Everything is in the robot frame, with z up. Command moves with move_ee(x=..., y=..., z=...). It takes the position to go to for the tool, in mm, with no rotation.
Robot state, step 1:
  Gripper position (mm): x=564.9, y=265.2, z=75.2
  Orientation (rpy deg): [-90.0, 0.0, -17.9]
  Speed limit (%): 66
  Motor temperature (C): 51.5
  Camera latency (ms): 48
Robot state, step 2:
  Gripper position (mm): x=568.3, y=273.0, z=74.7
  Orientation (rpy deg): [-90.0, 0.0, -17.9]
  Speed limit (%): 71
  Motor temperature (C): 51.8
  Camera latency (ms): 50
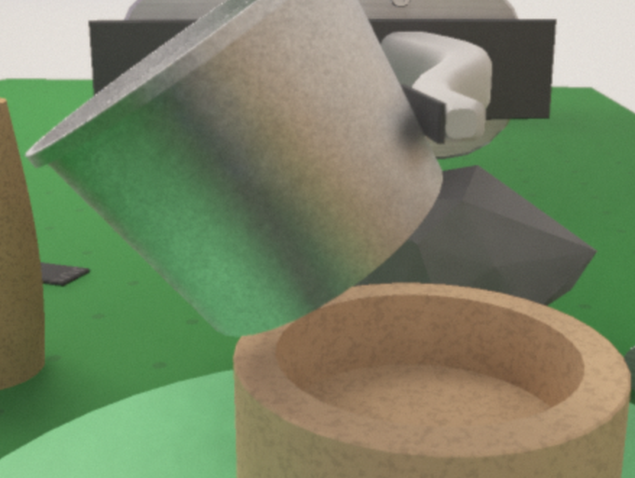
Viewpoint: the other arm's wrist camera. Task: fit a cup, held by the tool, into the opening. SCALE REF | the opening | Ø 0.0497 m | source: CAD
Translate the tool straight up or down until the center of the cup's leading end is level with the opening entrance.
move_ee(x=568.3, y=273.0, z=55.5)

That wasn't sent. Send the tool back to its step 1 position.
move_ee(x=564.9, y=265.2, z=75.2)

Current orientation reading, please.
[-90.0, 0.0, -17.9]

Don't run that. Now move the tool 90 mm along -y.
move_ee(x=568.3, y=183.0, z=74.7)
